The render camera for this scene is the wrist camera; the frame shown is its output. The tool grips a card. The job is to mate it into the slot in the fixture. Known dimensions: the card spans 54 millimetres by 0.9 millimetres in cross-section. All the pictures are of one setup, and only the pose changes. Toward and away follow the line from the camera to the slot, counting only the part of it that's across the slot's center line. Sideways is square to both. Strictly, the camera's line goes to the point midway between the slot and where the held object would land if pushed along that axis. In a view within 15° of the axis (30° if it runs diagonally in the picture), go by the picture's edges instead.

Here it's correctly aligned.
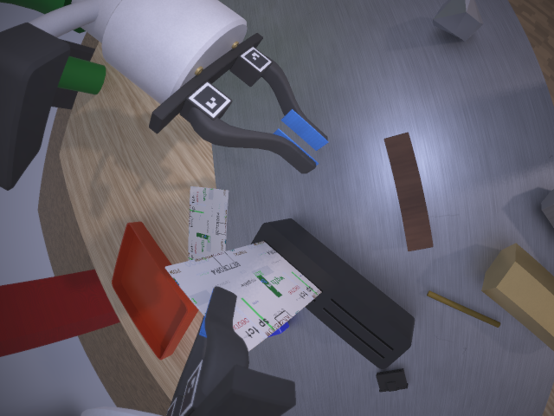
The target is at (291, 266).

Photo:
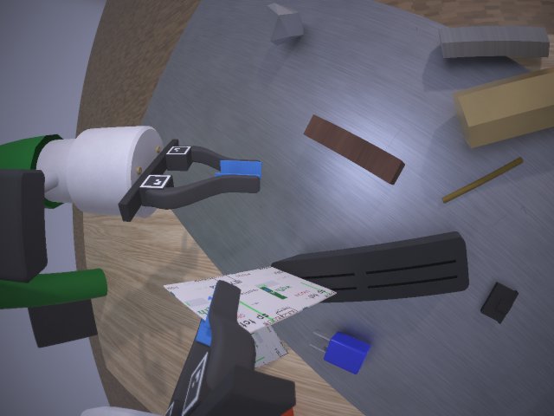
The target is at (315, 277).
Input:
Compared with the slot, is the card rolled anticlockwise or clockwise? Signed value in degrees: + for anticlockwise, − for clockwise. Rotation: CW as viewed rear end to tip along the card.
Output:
-21
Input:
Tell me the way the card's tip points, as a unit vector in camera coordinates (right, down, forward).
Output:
[0.61, 0.05, 0.79]
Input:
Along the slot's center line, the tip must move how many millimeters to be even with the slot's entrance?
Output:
2.9 mm

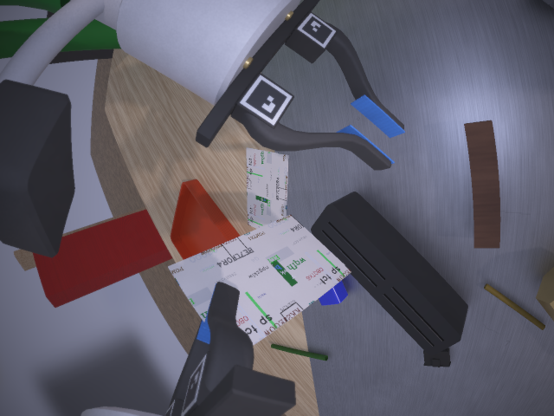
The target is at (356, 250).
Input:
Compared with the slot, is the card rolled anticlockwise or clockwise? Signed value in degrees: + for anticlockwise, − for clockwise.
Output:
+7
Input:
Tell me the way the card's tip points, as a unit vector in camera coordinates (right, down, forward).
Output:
[0.71, -0.27, 0.65]
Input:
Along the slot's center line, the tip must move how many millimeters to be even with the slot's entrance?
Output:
21.4 mm

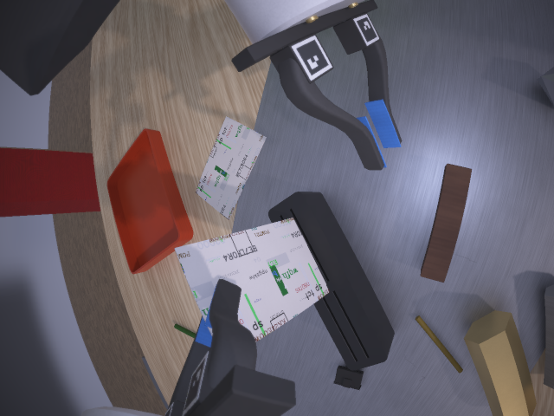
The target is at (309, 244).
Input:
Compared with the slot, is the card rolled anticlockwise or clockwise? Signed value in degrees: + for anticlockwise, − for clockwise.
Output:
-1
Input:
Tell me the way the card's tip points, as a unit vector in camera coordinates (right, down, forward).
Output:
[0.64, -0.12, 0.76]
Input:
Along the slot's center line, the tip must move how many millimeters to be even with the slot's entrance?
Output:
4.1 mm

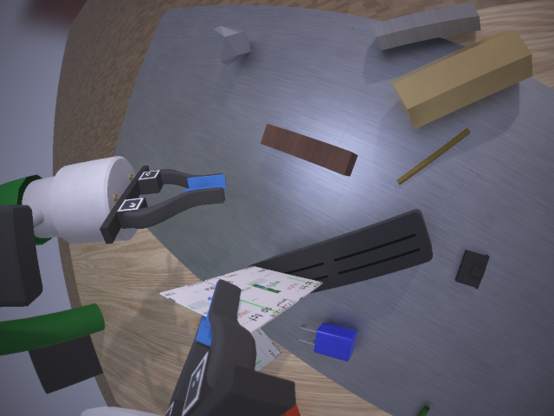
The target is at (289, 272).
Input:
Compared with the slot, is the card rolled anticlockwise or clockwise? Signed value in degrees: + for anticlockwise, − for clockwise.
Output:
-26
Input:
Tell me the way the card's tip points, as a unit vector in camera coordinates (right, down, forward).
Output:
[0.45, 0.03, 0.89]
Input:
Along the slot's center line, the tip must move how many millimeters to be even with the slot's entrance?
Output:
4.3 mm
